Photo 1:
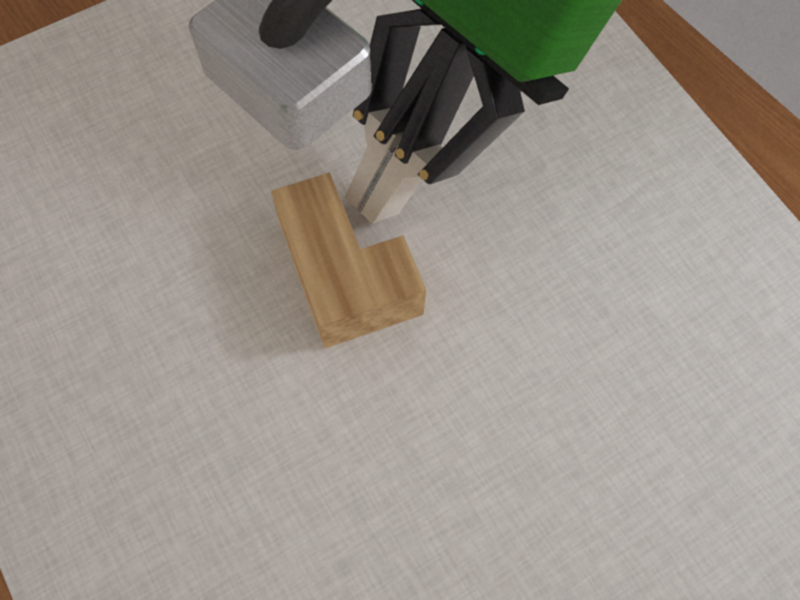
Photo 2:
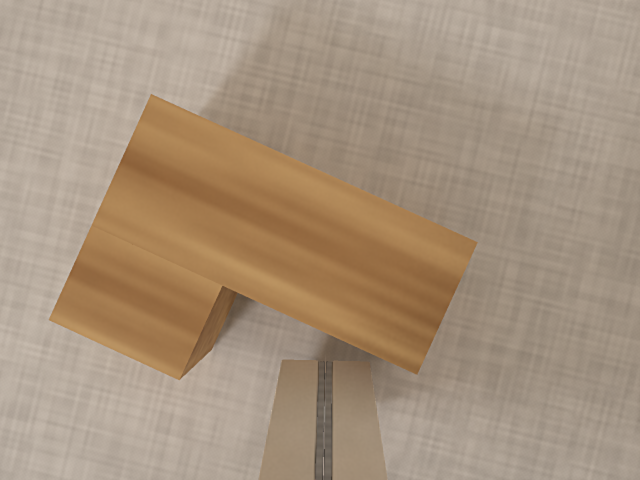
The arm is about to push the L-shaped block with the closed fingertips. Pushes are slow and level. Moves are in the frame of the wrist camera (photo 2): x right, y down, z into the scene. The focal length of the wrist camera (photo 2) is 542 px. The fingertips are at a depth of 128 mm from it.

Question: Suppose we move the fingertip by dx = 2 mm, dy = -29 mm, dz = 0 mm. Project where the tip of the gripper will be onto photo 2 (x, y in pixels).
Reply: [331, 268]

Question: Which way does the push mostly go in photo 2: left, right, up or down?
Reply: up

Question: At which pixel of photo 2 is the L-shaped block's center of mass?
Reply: [259, 248]

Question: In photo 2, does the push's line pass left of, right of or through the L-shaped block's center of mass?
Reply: Right of it

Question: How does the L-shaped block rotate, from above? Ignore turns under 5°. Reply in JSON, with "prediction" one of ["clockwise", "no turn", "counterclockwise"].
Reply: {"prediction": "counterclockwise"}

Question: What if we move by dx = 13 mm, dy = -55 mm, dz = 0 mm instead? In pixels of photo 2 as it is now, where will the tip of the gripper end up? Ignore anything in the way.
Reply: [380, 160]
